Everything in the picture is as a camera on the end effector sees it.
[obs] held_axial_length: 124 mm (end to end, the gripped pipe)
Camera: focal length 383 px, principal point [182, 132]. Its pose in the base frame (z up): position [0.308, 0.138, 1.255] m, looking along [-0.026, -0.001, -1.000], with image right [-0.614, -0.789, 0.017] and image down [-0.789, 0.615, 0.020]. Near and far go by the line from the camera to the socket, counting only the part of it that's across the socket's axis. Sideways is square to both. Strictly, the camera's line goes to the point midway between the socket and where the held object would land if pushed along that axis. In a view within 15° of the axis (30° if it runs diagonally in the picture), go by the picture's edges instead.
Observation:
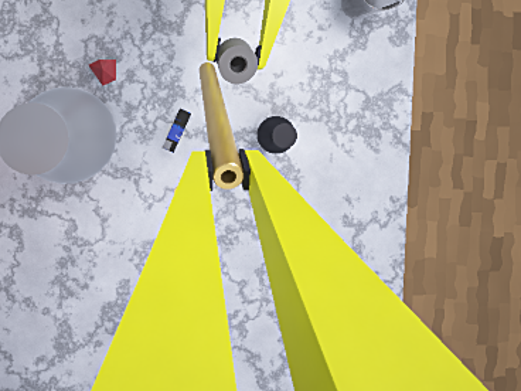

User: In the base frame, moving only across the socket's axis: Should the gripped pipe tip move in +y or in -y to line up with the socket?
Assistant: -y

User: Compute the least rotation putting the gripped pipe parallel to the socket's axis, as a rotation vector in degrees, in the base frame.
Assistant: [0, 0, 0]

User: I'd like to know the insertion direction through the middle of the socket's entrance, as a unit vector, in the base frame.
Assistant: [0.32, -0.27, -0.91]

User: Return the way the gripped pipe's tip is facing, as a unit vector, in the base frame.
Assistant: [0.32, -0.27, -0.91]

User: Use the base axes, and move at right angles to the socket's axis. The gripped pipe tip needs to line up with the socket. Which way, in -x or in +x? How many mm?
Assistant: -x, 13 mm

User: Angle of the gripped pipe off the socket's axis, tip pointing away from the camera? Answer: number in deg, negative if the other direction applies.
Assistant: 0

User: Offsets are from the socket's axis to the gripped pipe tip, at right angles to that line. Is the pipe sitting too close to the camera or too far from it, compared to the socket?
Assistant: Too close

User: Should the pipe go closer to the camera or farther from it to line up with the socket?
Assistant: Farther

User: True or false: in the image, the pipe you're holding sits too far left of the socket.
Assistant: True

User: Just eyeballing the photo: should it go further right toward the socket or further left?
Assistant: It should go further right.
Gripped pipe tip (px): [207, 70]
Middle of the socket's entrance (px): [238, 65]
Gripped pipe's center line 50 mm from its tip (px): [212, 98]
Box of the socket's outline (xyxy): [229, 57, 246, 73]
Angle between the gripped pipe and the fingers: 0 degrees
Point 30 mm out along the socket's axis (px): [244, 79]
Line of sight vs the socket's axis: 18 degrees
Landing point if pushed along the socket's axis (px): [206, 65]
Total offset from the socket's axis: 21 mm
